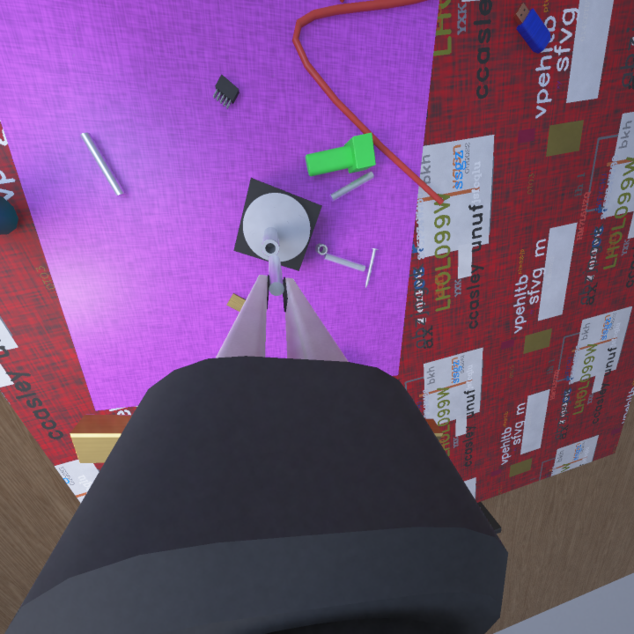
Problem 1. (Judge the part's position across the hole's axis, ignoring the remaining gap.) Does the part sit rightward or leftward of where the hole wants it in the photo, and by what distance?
Rightward, 3 mm

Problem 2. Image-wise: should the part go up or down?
Up

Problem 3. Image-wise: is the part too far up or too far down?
Too far down

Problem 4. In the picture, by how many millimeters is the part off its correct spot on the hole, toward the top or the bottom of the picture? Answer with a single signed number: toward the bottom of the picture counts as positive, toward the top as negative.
+2 mm
